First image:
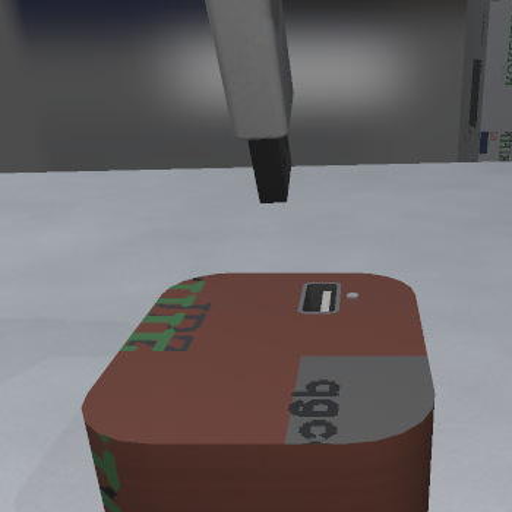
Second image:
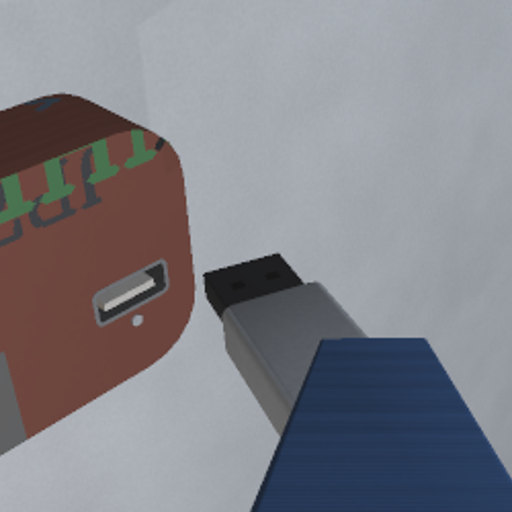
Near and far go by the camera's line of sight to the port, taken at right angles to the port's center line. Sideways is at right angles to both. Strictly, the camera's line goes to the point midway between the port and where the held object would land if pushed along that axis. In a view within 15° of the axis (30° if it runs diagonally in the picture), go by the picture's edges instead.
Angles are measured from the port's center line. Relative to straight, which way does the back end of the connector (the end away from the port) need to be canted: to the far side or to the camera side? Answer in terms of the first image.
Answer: Far side

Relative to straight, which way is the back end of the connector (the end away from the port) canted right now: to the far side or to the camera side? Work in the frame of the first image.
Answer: Camera side

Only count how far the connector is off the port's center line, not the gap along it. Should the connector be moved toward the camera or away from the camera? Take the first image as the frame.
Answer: toward the camera

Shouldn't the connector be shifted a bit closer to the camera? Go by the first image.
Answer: Yes

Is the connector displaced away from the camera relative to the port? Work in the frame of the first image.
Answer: Yes

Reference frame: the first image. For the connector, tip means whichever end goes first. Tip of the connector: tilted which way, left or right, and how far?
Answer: 5° to the right

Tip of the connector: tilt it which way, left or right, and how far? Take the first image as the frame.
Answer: 5° to the left

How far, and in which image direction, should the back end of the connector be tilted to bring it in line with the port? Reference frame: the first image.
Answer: 5° to the right

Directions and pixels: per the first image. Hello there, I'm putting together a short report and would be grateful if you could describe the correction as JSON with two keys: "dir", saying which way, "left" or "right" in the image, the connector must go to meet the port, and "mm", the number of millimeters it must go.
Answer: {"dir": "right", "mm": 6.5}
